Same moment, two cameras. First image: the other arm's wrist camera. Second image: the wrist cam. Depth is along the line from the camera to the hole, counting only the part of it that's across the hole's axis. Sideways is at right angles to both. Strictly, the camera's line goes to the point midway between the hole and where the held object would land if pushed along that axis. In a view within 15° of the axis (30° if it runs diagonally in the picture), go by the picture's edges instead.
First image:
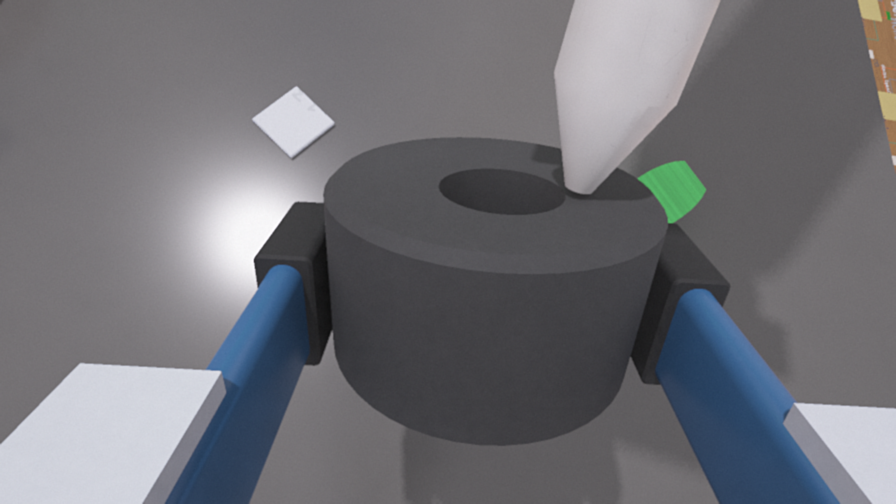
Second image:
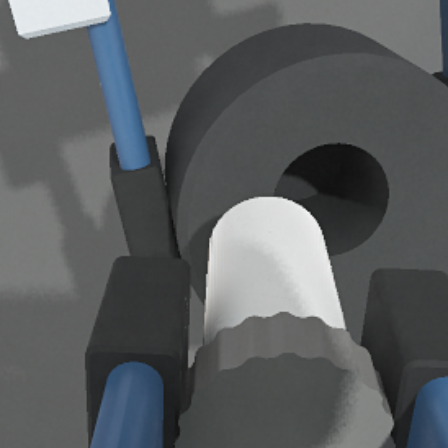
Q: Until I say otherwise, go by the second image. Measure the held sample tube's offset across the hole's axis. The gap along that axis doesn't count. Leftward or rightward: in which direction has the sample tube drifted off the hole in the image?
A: Leftward
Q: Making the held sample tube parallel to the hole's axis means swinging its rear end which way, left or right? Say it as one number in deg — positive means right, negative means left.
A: 7
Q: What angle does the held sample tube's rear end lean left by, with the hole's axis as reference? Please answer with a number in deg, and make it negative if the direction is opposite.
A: 7
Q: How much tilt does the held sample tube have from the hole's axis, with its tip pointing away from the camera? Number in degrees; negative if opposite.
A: 5
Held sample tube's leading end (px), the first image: (578, 188)
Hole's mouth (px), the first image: (501, 189)
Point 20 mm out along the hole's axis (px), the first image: (515, 65)
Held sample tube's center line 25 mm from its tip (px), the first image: (634, 28)
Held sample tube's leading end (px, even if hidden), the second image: (263, 213)
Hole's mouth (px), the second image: (330, 201)
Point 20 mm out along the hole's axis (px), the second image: (362, 245)
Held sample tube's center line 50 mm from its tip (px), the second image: (276, 359)
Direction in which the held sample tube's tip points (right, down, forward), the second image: [0.03, -0.48, 0.88]
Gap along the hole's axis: 1.4 mm
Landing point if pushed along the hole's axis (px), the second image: (261, 210)
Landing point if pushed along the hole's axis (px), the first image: (577, 196)
